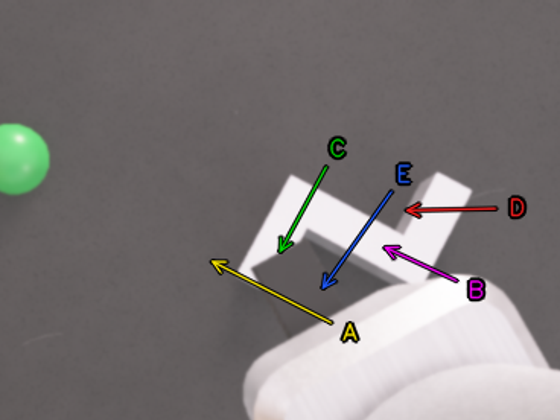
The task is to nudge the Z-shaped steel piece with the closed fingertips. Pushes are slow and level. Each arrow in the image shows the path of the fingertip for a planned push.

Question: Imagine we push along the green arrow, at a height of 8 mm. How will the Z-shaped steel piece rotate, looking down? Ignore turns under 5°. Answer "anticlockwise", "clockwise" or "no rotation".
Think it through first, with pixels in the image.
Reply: The push goes from [326, 166] to [280, 251].
In the image, it goes mostly down.
The center of mass is at [349, 235].
The push's line passes left of the center of mass.
Pushing down, left of the center of mass, turns it counterclockwise.
Answer: anticlockwise
